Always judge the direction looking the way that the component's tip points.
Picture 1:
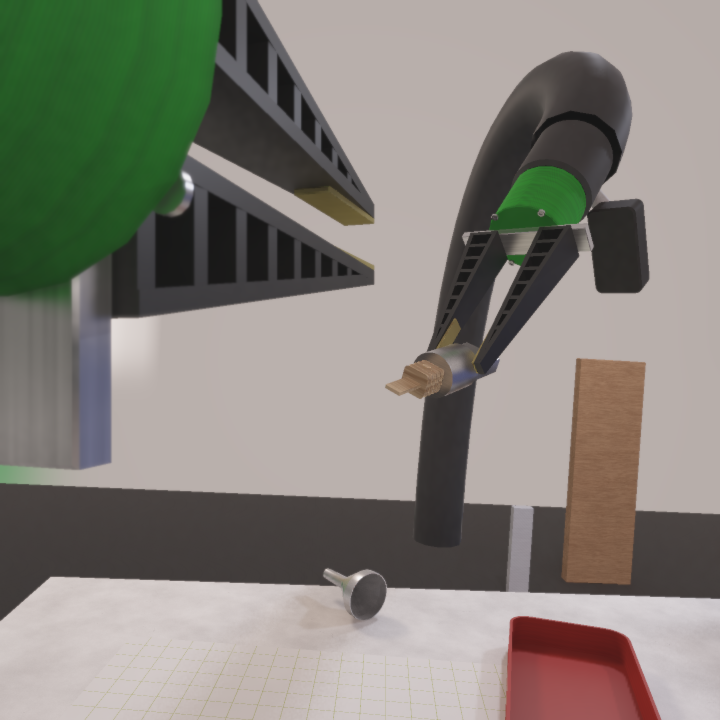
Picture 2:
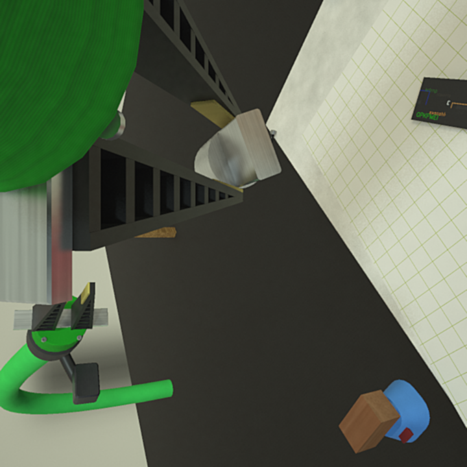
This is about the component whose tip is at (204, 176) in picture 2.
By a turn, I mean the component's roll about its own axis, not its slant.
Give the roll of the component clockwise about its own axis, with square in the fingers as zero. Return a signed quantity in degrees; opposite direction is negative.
-22
